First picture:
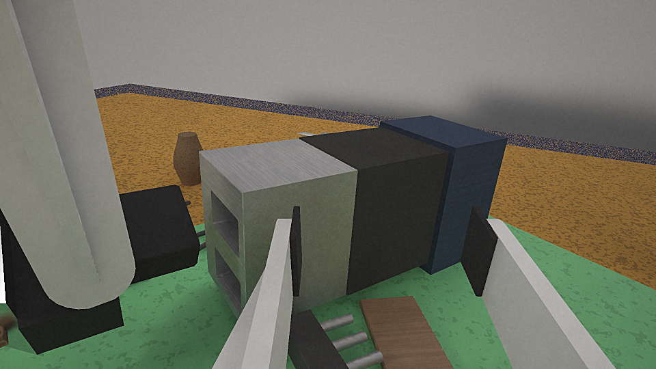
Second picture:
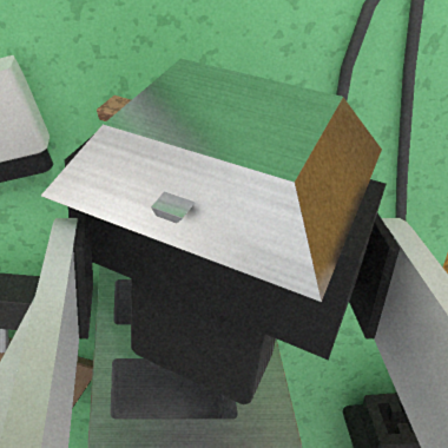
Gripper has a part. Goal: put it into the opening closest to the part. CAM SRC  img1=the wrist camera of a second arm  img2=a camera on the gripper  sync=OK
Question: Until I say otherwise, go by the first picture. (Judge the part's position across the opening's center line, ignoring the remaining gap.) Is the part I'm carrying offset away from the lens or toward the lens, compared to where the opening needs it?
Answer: It's offset away from the lens.

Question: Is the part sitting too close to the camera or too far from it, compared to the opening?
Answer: Too far

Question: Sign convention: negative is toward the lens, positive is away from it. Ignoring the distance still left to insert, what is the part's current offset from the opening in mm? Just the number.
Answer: 6

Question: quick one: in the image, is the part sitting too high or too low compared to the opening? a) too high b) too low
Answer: a
